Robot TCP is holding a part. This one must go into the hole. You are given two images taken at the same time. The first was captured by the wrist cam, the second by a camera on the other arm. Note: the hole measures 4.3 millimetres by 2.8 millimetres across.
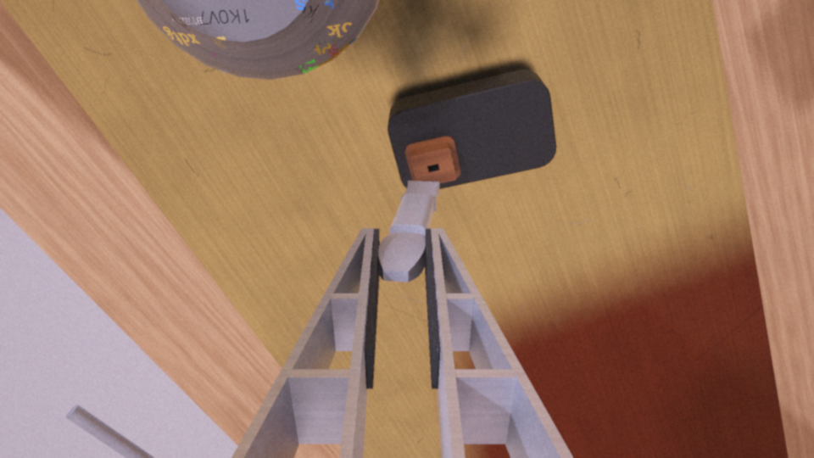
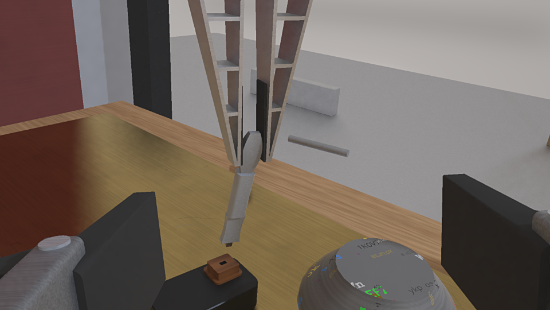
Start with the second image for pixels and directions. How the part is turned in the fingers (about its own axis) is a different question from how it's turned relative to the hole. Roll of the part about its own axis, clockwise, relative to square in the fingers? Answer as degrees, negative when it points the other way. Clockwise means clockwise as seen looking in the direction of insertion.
+1
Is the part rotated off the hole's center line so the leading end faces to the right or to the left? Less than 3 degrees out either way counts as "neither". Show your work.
Leading end at (228, 245)
50 mm back along its center line: (243, 178)
If it were straight, that would be at (230, 171)
The difference has a component of 13.5 px to the right
At about 1.82 px/mm, that's 13.5 / 1.82 = 7.4 mm
Its tail end leans asin(7.4 / 50) = 9° that way, so its leading end points to the left
Answer: left
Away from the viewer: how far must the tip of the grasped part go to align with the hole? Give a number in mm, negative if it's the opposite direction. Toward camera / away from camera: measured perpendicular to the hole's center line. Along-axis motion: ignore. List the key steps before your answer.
The second image: leading end at (228, 245), hole at (223, 262)
The first image: leading end at (424, 183), hole at (433, 168)
Let g be the gap along the axis, d the offset away from the second image's camera, and s the offset to the right in the second image
s ≈ 2.8 mm
In the second image it looks 10.1 mm out along the axis: 0.79 g + 0.62 d = 10.1
In the first image it looks 5.4 mm out along the axis: 0.41 g + 0.83 d - 0.37 s = 5.4
Solving: g = 10.9 mm, d = 2.3 mm
Answer: -2.3
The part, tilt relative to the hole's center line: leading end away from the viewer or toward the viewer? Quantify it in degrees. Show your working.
If it were straight, the part would be seen about 54° from end-on
It's seen about 47° from end-on
Its tail end leans 54 - 47 = 7° toward the viewer, so its leading end points away from the viewer
Answer: away, 7 degrees
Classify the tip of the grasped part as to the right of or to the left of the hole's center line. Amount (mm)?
right, 2.8 mm
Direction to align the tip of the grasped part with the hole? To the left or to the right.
left
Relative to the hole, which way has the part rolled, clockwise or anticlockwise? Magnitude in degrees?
clockwise, 14 degrees
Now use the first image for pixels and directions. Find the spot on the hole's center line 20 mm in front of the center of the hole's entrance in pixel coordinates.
(434, 191)
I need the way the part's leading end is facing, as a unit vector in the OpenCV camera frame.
[0.12, -0.34, 0.93]
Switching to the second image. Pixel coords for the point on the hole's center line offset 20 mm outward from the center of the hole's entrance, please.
(223, 235)
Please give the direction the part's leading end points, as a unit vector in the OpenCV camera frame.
[-0.22, 0.84, 0.49]
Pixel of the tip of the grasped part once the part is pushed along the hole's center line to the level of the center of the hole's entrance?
(227, 260)
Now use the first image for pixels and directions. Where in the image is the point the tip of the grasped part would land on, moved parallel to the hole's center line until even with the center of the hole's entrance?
(424, 171)
